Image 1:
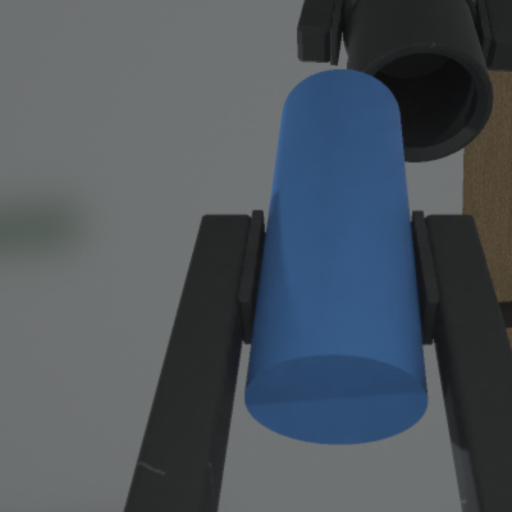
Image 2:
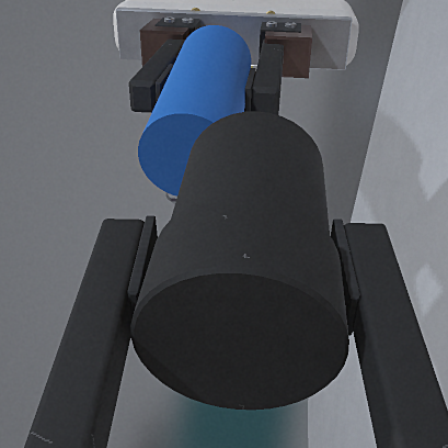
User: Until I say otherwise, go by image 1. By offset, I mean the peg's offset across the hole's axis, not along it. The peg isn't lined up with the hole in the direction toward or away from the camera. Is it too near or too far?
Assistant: Too near

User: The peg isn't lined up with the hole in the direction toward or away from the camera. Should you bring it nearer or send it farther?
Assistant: Farther

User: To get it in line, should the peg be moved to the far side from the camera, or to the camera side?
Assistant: To the far side from the camera, 4 mm.

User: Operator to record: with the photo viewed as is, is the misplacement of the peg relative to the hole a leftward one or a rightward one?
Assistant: Leftward

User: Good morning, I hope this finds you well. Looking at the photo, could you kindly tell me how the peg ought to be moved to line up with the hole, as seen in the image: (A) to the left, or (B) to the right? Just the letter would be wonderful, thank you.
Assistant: B
